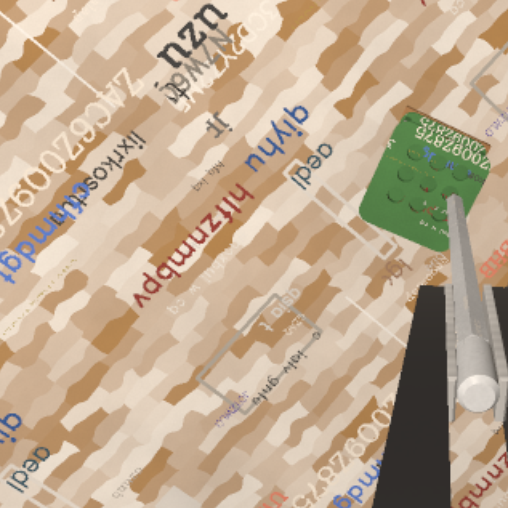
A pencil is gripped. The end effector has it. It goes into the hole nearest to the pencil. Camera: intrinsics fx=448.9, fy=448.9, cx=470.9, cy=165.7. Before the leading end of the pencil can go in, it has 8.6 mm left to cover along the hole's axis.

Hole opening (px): (450, 193)
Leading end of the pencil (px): (453, 193)
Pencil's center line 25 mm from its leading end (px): (455, 209)
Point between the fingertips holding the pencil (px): (466, 300)
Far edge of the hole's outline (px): (450, 201)
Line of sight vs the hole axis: 19°
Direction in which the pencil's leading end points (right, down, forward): [-0.07, -0.20, 0.98]
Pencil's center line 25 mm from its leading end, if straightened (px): (453, 212)

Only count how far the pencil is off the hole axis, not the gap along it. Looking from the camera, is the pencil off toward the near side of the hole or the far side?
Near side

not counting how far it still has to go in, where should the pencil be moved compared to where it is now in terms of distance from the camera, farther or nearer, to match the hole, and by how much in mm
farther, 3.2 mm

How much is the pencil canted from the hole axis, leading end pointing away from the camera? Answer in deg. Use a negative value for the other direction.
3

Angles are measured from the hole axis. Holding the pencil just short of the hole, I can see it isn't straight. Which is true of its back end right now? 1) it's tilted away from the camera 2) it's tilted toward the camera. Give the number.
2

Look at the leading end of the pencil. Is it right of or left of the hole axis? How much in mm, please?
1.6 mm right

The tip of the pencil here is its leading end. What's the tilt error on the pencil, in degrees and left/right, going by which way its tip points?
2° left

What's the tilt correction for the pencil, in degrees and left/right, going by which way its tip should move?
2° right
